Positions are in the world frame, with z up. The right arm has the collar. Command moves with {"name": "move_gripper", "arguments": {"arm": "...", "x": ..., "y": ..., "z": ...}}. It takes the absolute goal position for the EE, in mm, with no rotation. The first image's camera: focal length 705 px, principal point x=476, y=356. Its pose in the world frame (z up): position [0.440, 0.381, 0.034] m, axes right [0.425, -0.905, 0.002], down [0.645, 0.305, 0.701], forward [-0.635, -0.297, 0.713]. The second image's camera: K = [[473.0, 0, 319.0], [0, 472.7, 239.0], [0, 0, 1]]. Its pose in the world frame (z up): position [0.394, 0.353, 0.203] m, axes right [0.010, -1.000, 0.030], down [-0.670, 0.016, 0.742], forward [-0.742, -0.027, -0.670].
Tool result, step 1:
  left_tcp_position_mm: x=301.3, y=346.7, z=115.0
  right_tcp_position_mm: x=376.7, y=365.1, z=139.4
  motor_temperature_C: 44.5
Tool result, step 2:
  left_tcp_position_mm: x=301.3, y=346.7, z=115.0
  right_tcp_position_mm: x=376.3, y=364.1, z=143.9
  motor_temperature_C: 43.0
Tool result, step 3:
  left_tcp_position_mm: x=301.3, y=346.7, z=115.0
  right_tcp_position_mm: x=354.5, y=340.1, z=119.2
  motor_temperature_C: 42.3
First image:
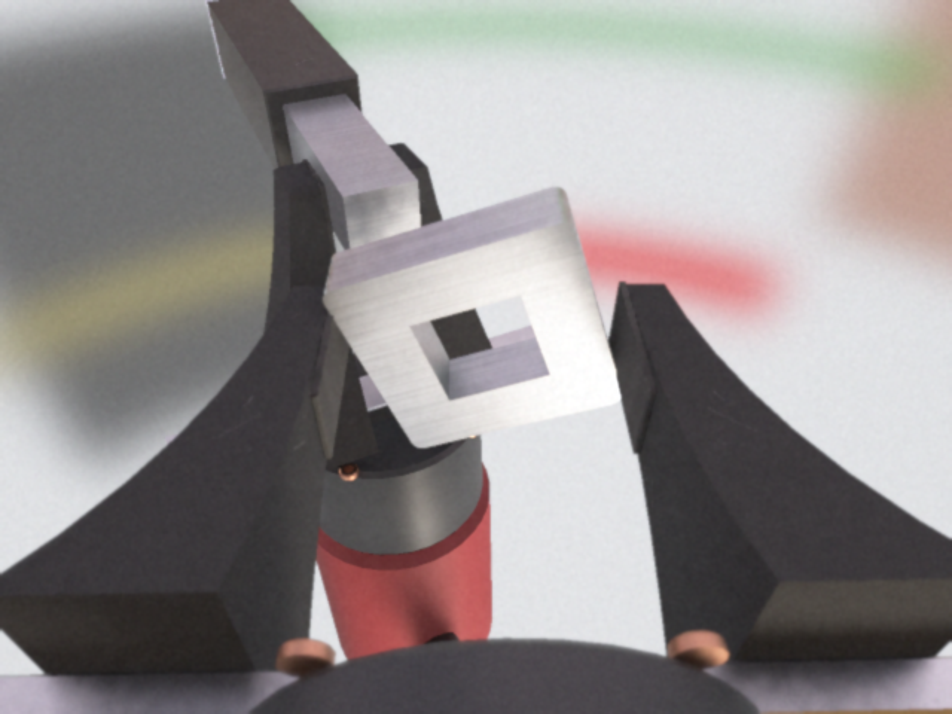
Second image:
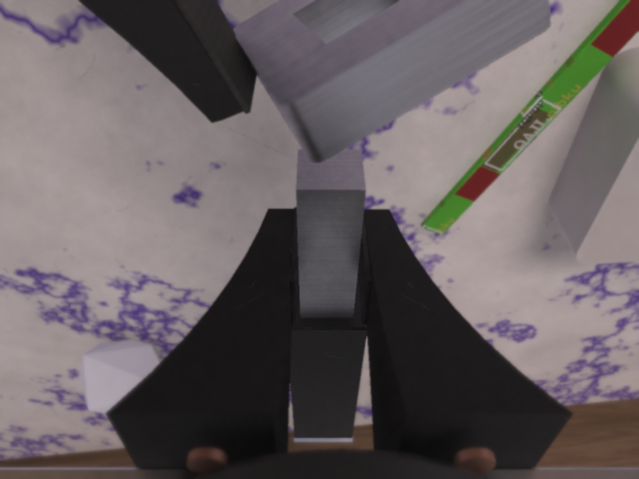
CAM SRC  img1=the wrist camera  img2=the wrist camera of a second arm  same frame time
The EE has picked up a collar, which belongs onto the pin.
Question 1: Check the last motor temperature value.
42.3 C

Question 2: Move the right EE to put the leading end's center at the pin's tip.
{"name": "move_gripper", "arguments": {"arm": "right", "x": 325.3, "y": 348.0, "z": 115.6}}
